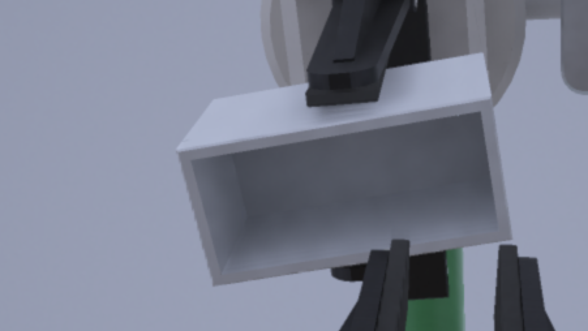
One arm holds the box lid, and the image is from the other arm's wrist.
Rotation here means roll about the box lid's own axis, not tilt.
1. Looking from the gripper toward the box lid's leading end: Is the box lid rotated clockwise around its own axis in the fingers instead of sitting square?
yes
